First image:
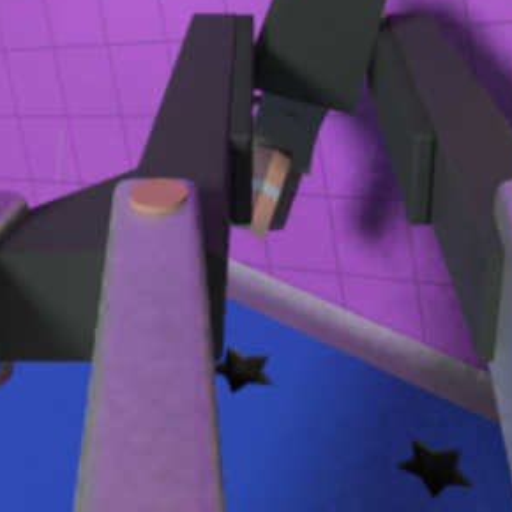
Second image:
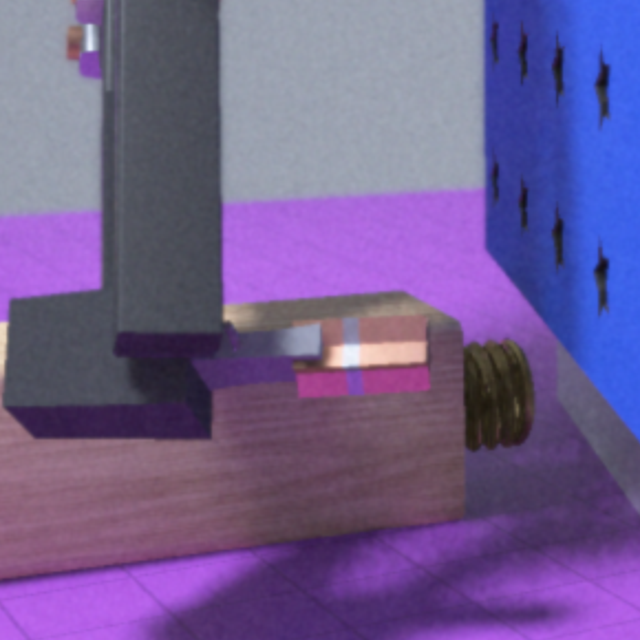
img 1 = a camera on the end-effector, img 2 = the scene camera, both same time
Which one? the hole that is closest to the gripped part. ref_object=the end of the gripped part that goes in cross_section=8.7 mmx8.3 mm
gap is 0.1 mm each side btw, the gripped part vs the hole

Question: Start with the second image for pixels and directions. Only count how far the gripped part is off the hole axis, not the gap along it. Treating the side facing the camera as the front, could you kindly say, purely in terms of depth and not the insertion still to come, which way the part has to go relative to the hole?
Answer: Toward the back
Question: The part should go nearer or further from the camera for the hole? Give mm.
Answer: Further, 3.0 mm.
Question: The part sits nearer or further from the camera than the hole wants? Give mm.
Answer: Nearer, 3.0 mm.
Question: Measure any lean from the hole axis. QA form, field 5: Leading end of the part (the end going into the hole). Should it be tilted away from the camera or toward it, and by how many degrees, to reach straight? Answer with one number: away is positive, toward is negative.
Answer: 10°
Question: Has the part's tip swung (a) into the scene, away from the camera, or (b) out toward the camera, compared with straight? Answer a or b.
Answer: b
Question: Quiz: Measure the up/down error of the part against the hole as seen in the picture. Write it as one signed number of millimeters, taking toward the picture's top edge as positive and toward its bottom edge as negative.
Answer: -7.0 mm
